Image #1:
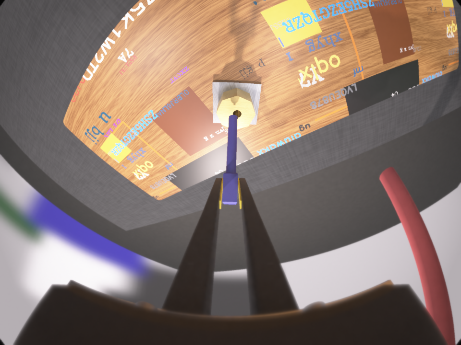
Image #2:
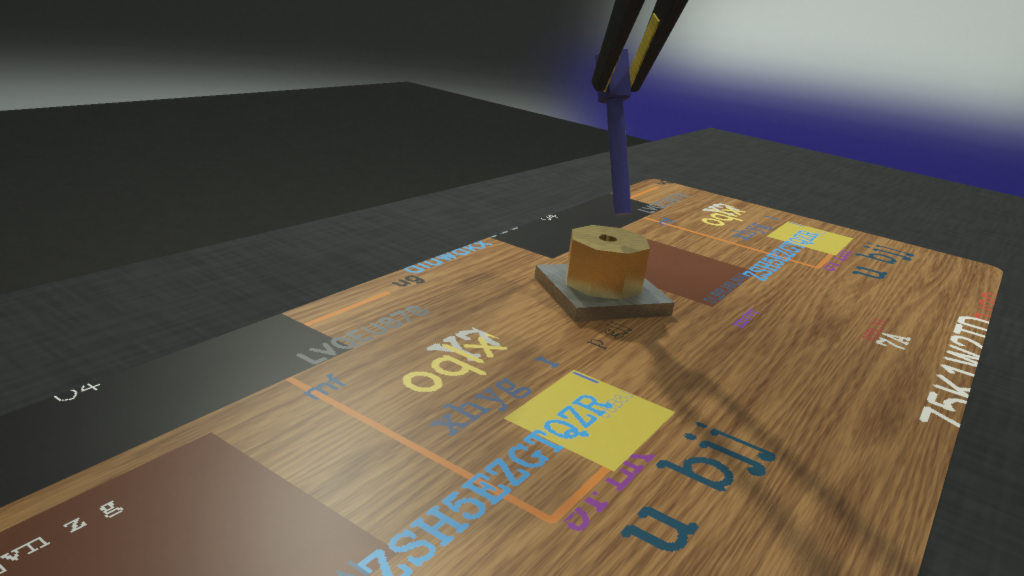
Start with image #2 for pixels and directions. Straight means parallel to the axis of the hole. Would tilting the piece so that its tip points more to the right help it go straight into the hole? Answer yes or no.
no
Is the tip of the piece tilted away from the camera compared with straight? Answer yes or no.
no
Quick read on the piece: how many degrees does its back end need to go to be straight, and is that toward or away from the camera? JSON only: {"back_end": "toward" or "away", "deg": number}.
{"back_end": "toward", "deg": 26}
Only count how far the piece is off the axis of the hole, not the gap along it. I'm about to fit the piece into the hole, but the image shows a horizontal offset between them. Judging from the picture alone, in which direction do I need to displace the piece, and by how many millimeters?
Left, 5.2 mm.
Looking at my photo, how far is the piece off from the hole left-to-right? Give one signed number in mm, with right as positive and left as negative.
+5.2 mm
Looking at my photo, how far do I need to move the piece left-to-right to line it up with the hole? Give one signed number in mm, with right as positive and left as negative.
-5.2 mm
